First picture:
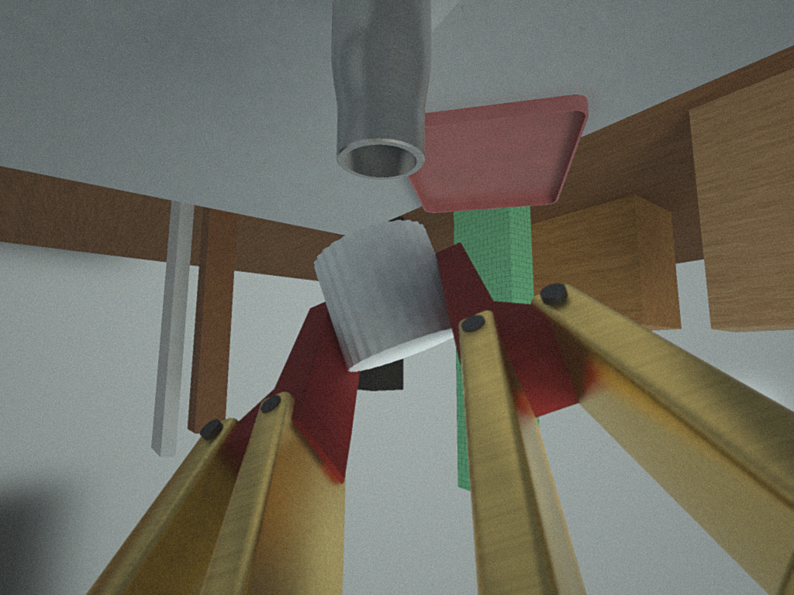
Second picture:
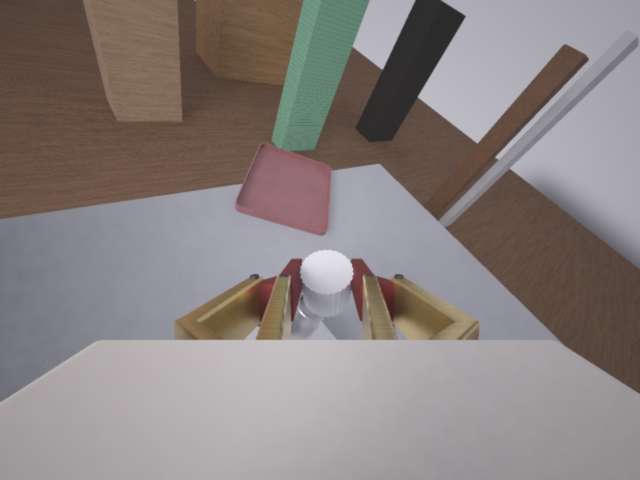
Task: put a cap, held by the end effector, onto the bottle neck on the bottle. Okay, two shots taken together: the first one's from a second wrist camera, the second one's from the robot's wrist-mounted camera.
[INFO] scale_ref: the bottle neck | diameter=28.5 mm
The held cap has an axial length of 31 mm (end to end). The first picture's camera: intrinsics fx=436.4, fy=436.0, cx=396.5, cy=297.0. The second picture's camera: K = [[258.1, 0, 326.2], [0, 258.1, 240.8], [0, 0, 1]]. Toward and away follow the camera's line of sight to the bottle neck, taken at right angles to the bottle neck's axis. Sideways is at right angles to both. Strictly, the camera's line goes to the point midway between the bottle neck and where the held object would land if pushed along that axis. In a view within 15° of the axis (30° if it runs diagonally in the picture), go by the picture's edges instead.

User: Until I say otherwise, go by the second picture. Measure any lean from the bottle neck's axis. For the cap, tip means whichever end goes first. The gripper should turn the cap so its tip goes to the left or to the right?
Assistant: So the tip goes to the left.
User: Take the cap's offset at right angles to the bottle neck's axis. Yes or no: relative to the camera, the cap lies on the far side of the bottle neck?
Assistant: No
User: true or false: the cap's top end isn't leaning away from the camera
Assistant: true
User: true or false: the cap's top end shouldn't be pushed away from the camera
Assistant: false
